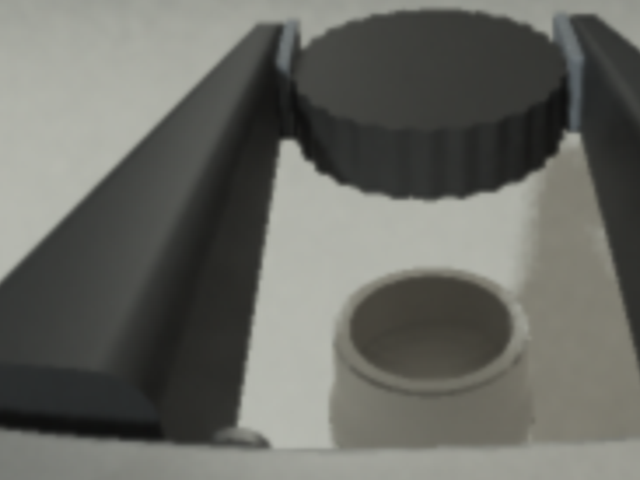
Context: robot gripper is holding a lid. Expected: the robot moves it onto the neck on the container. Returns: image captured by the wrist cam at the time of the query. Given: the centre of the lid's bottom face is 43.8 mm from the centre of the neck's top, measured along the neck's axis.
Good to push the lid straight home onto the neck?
Yes. It's lined up and straight, so push it straight on.
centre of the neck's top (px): (431, 325)
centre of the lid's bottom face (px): (430, 126)
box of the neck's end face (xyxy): [334, 267, 526, 390]
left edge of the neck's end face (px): (335, 324)
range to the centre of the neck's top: 19.5 cm
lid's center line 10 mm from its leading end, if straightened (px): (429, 73)
